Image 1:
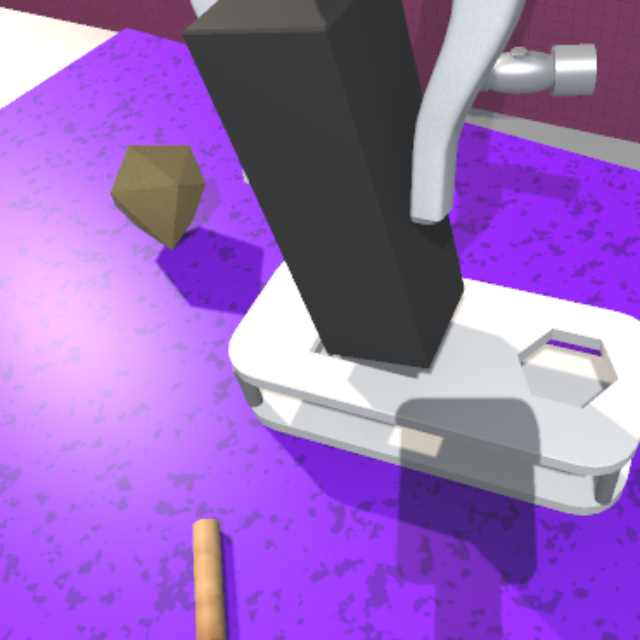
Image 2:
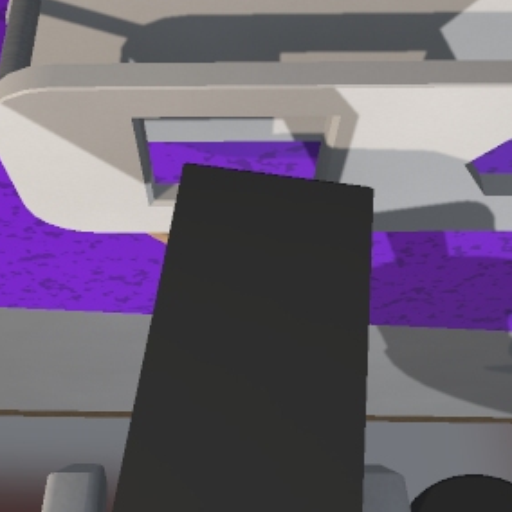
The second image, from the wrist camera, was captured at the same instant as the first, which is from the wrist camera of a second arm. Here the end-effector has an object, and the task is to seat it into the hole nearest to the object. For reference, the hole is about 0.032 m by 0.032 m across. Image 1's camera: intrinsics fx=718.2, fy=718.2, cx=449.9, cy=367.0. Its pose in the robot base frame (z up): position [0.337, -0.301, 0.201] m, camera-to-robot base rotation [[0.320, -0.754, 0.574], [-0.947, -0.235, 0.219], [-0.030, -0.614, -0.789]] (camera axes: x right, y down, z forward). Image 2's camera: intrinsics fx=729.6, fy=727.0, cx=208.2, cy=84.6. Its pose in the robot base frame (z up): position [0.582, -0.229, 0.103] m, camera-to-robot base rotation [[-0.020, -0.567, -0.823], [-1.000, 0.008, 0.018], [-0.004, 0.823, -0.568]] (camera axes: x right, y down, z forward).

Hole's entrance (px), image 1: (384, 322)
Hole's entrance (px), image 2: (234, 166)
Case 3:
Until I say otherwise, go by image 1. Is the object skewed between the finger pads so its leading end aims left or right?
Right
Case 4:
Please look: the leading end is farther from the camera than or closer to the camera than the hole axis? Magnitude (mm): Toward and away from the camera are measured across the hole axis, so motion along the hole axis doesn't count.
Closer, 7 mm
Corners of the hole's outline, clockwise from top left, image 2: (137, 120), (334, 119), (314, 203), (153, 204)
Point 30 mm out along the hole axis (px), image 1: (372, 248)
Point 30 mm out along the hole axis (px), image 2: (237, 334)
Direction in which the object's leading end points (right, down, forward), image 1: [0.17, 0.65, 0.74]
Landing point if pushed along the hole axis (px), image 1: (399, 338)
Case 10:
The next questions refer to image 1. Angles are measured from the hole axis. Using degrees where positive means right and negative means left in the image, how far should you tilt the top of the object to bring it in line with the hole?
8°
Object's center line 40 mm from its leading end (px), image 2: (243, 456)
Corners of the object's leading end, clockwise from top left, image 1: (371, 281), (462, 291), (428, 368), (330, 353)
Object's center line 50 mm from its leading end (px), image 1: (349, 174)
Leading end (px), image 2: (272, 213)
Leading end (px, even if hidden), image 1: (397, 322)
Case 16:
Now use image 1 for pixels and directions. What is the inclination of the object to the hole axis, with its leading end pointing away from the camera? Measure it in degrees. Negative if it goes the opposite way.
-4
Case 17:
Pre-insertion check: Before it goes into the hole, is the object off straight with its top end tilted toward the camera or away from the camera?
Its top end is tilted 4° away from the camera.
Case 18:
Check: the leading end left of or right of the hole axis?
Right
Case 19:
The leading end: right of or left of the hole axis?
Right
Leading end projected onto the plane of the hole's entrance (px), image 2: (270, 177)
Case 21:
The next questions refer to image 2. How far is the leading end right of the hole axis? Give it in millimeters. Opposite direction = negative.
+7
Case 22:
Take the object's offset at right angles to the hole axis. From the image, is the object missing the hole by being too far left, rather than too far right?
No
